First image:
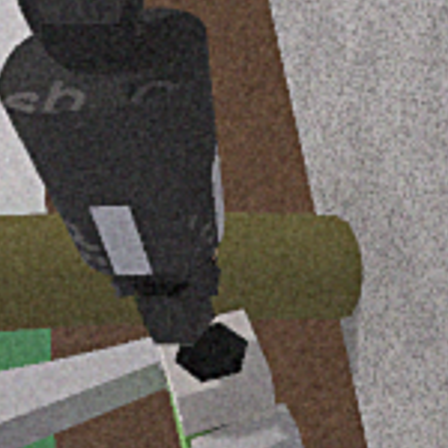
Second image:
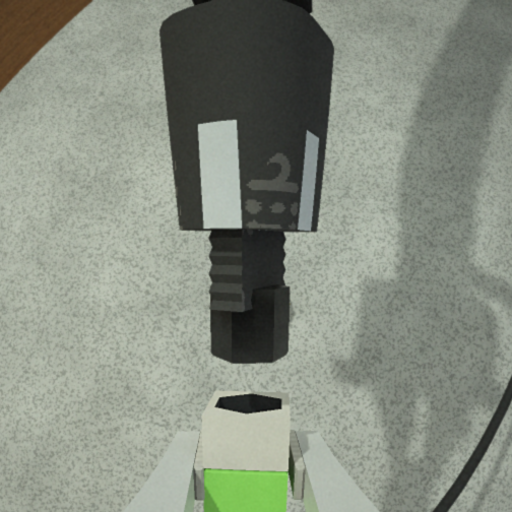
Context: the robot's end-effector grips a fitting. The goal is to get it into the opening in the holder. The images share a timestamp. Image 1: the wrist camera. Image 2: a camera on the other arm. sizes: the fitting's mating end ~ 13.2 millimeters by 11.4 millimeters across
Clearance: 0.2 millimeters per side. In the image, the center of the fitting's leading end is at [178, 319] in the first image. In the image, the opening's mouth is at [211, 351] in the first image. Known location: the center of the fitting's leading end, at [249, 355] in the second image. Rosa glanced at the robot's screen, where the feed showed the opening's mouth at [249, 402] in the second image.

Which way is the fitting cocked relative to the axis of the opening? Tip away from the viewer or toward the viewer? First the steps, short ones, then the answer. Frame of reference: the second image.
If it were straight, the fitting would be seen about 80° from end-on
It's seen about 76° from end-on
Its back end leans 80 - 76 = 4° toward the viewer, so its tip points away from the viewer
Final answer: Away
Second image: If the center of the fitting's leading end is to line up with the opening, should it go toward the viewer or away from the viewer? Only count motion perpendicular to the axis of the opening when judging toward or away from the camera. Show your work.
The second image: tip at [249, 355], opening at [249, 402]
The first image: tip at [178, 319], opening at [211, 351]
Let g be the gap along the axis, d the offset away from the second image's camera, and s the offset to the right in the second image
s ≈ 0.0 mm
In the second image it looks 8.1 mm out along the axis: 0.96 g + 0.27 d = 8.1
In the first image it looks -4.6 mm across the axis (right is positive): 0.98 d + 0.2 s = -4.6
Solving: g = 9.8 mm, d = -4.7 mm
Final answer: Away
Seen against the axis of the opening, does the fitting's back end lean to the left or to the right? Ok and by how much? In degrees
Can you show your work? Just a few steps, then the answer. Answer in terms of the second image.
Tip at [249, 355]
50 mm back along its center line: [250, 62]
If it were straight, that would be at [249, 70]
The difference has a component of 1.2 px to the right
At about 5.93 px/mm, that's 1.2 / 5.93 = 0.2 mm
Its back end leans asin(0.2 / 50) = 0° that way
Final answer: 0°
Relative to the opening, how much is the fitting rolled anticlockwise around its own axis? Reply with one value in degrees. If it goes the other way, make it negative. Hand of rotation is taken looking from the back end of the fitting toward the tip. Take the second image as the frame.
-22
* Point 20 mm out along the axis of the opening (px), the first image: [195, 266]
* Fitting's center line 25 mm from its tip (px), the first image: [145, 209]
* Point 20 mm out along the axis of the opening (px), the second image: [249, 293]
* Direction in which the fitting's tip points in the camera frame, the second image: [0.00, 0.97, 0.26]
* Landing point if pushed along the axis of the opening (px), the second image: [249, 410]
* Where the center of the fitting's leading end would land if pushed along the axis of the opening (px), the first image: [186, 359]
